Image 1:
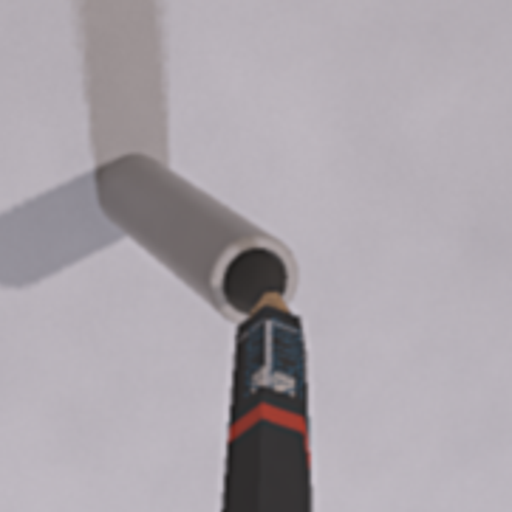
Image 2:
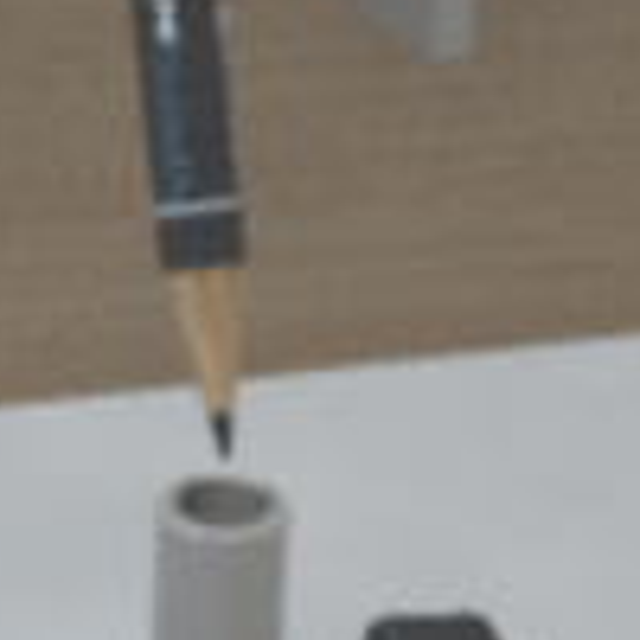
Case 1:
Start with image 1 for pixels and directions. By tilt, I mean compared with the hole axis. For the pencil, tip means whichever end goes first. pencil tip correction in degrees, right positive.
-21
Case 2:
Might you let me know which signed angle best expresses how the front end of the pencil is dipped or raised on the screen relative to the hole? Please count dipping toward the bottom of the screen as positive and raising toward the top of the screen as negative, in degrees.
-2°
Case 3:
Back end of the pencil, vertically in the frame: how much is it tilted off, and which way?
2°, down
